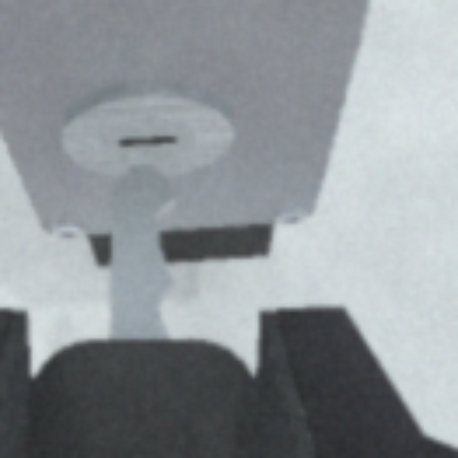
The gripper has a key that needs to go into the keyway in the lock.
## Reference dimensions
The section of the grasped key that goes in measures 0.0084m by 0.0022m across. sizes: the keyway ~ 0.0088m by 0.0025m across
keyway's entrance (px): (147, 141)
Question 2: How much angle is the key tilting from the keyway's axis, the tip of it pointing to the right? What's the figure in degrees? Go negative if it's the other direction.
2
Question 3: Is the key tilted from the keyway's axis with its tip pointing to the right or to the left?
right
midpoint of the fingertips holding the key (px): (144, 379)
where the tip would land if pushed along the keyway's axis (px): (141, 112)
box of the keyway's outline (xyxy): [118, 135, 176, 146]
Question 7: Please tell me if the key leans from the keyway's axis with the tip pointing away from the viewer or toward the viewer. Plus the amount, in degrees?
9° away
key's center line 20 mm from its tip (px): (144, 297)
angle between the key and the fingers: 37°
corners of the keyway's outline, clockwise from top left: (118, 138), (176, 135), (176, 142), (120, 146)
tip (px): (144, 168)
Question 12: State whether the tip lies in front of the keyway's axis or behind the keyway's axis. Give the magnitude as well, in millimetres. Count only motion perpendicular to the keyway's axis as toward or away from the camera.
9 mm in front
